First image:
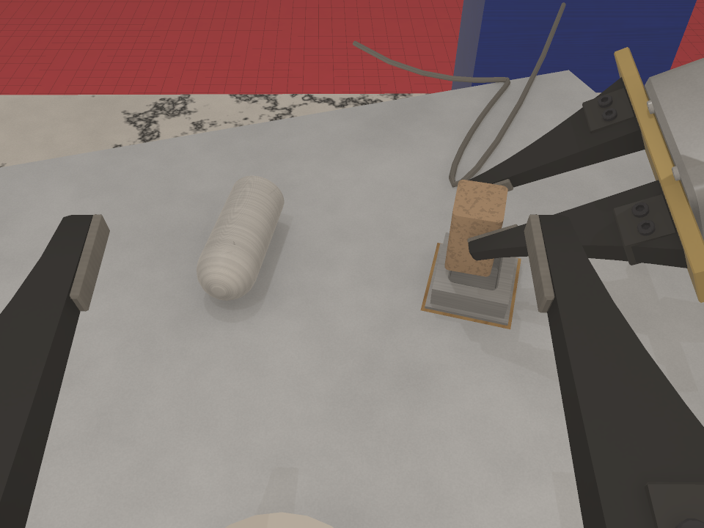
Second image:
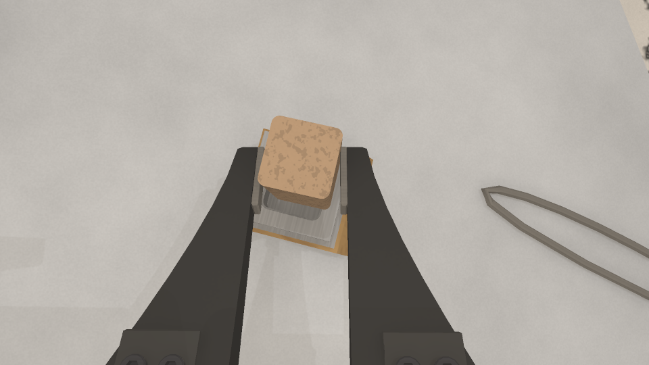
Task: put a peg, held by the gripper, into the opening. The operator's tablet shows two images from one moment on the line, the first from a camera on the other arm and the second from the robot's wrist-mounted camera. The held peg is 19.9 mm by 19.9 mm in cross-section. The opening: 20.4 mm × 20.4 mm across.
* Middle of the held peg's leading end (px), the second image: (307, 176)
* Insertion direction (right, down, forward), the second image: [0.02, 0.14, 0.99]
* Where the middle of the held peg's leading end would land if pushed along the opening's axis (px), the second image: (308, 177)

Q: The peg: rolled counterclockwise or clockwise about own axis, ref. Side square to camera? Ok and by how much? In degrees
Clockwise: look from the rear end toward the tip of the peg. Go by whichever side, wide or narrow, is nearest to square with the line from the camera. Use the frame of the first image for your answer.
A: Counterclockwise, 1°
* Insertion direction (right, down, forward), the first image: [0.03, 0.60, 0.80]
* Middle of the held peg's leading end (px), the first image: (469, 255)

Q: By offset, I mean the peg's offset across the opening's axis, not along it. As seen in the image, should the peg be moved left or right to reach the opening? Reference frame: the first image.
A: Right

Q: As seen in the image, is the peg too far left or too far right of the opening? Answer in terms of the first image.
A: Too far left
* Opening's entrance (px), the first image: (475, 266)
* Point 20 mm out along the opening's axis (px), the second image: (291, 176)
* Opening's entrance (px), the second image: (296, 185)
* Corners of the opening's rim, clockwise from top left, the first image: (456, 244), (502, 253), (495, 290), (448, 280)

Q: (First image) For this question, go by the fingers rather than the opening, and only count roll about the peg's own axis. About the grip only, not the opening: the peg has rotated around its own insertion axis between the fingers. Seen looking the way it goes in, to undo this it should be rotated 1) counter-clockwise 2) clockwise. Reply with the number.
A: 1

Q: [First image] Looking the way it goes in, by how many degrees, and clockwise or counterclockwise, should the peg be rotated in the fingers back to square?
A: It should be rotated 13° counterclockwise back to square.
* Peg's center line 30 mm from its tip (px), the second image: (301, 160)
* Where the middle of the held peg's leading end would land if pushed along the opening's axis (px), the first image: (469, 259)
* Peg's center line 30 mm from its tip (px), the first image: (478, 210)
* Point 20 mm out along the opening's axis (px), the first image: (481, 238)

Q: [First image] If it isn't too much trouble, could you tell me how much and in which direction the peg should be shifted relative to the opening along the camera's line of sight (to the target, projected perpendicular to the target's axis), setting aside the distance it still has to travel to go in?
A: 3 mm toward the camera

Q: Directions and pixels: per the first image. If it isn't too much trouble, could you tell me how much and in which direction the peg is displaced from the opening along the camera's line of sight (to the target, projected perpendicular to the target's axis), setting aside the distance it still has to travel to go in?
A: 3 mm away from the camera

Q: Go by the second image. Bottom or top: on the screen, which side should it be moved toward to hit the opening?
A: bottom
